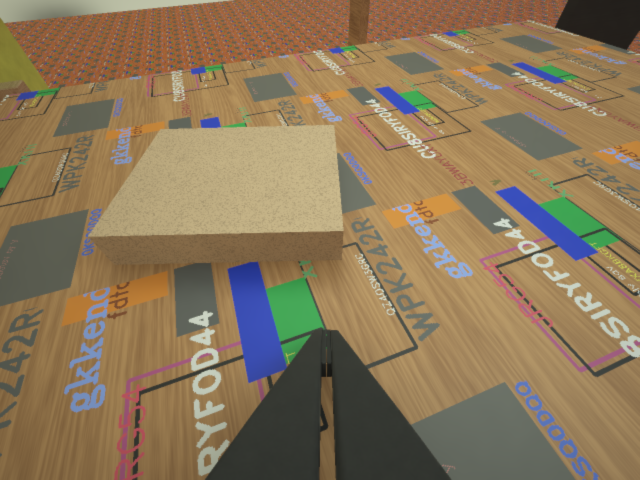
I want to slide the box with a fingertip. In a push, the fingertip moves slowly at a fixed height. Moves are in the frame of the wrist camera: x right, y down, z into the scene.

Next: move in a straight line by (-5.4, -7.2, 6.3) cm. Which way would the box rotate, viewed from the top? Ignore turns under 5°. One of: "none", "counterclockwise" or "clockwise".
none

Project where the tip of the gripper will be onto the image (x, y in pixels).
(243, 198)

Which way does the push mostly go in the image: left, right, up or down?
up

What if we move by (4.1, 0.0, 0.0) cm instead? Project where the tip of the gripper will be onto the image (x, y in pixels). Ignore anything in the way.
(415, 335)
